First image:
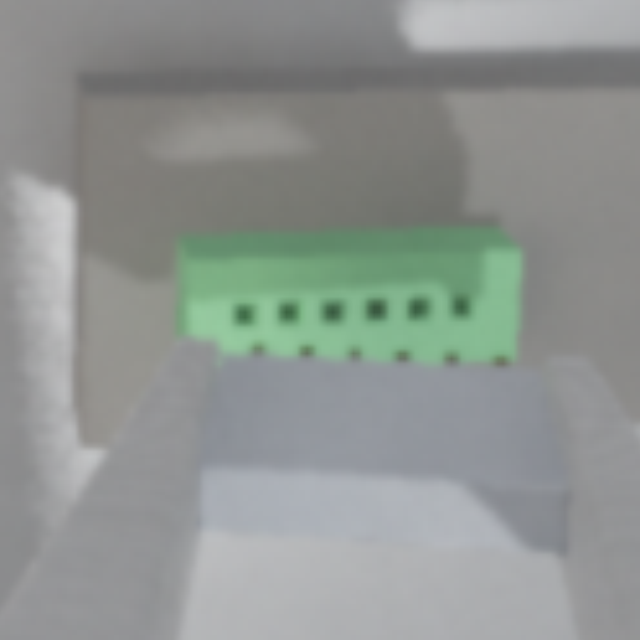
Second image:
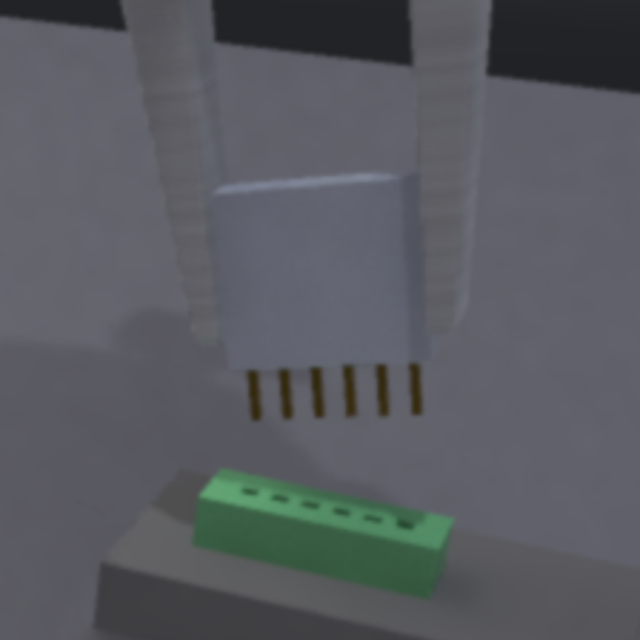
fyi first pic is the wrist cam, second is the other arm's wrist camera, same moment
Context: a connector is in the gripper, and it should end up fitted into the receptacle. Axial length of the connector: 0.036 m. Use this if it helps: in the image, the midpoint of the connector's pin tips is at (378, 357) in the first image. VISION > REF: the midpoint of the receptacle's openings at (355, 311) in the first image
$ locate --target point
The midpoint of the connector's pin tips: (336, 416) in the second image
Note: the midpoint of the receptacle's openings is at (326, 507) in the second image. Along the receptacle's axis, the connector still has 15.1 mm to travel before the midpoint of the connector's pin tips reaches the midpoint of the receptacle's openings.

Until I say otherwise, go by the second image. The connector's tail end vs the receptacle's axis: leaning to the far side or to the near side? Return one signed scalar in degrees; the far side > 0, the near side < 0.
4
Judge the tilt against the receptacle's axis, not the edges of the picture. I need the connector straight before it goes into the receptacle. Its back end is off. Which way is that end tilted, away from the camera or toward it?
Away from the camera.
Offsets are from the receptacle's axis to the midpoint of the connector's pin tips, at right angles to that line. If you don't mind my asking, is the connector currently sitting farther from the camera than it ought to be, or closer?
farther
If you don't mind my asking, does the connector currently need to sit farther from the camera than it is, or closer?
closer
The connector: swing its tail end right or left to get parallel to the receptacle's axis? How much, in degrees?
13° right
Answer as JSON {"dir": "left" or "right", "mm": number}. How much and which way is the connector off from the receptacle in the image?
{"dir": "left", "mm": 1.0}
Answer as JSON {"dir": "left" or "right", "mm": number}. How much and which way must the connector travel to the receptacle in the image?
{"dir": "right", "mm": 1.0}
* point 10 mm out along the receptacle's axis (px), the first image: (376, 345)
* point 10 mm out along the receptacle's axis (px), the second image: (336, 449)
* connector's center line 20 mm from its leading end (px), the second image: (327, 289)
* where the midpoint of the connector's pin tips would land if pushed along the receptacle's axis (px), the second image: (320, 504)
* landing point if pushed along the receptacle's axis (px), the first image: (346, 305)
